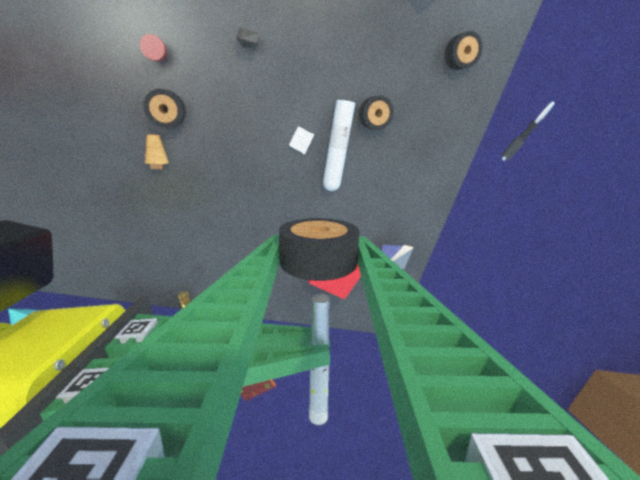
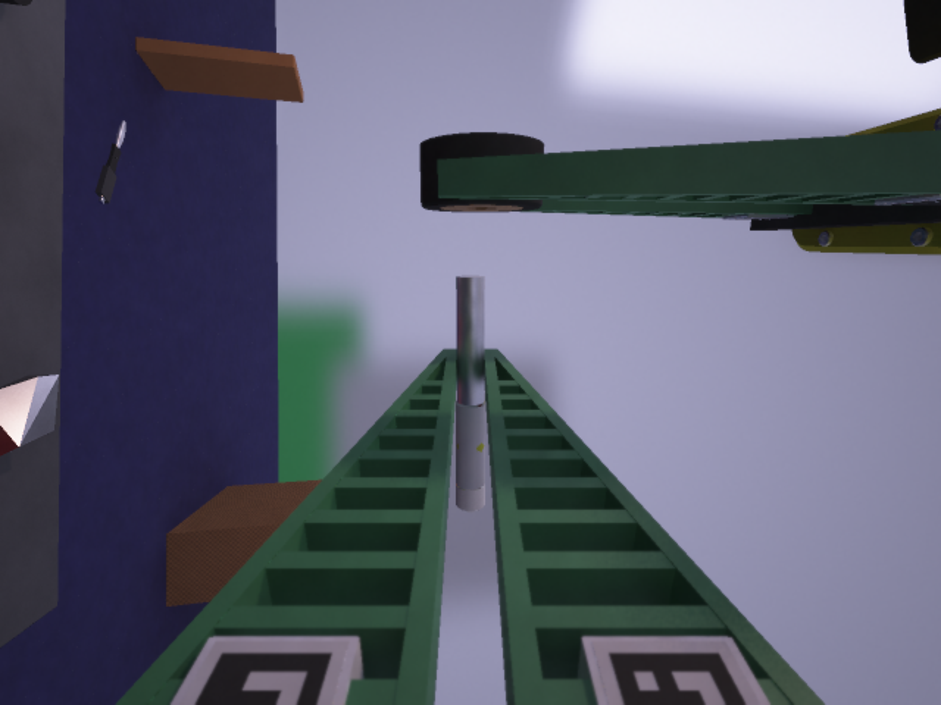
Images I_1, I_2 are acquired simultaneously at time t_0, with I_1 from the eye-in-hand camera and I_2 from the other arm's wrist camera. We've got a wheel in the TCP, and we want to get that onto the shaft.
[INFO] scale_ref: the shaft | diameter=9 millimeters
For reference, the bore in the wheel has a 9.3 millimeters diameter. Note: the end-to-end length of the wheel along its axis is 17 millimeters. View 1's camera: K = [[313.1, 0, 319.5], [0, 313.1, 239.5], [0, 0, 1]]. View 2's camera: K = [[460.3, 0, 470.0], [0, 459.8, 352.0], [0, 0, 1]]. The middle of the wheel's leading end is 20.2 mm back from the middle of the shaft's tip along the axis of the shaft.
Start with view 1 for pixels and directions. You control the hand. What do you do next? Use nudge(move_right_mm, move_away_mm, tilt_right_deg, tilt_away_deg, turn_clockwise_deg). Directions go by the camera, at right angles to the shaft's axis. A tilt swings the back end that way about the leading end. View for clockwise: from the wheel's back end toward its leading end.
nudge(1.5, 3.3, 0, 0, 0)

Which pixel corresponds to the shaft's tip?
[321, 298]

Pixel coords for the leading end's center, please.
[318, 263]

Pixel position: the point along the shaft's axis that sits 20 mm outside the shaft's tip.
[321, 261]

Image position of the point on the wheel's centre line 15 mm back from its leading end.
[319, 233]

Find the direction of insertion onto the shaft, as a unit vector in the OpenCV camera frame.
[-0.02, 0.94, 0.34]

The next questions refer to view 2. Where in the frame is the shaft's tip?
[470, 276]

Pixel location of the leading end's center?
[481, 208]

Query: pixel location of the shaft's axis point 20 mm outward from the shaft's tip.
[470, 209]

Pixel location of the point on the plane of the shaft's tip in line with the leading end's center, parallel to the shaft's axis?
[481, 276]

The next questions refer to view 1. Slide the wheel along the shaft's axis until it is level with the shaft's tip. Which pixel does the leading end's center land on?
[317, 301]
